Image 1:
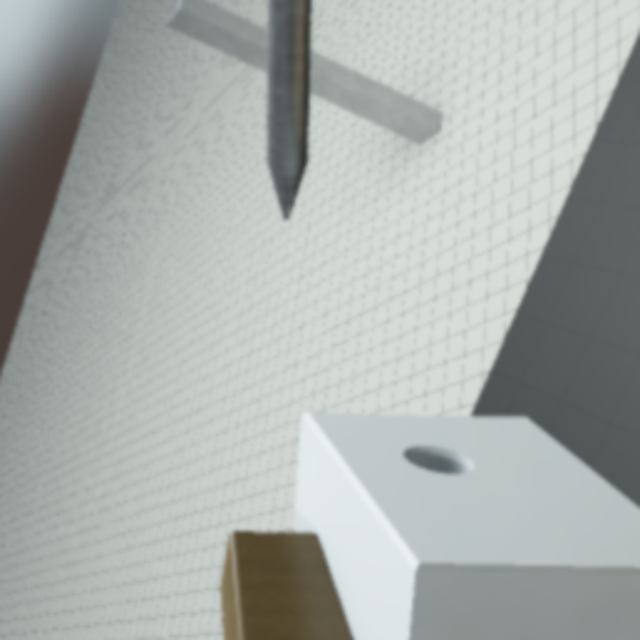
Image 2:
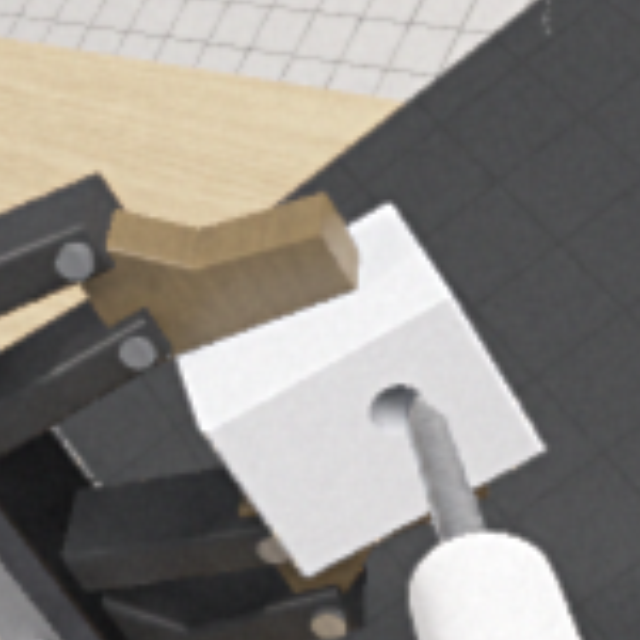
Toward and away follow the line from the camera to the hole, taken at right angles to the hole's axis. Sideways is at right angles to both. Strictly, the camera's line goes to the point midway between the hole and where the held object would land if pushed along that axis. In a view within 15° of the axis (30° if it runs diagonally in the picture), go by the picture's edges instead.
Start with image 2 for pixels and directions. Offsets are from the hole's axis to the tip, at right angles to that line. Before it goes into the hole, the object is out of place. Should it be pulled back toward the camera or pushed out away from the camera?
Pushed out
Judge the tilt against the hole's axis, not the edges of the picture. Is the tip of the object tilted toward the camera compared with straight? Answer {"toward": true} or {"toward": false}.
{"toward": false}
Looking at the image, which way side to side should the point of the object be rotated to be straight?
Left
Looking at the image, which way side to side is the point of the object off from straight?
Right
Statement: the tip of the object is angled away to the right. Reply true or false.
true
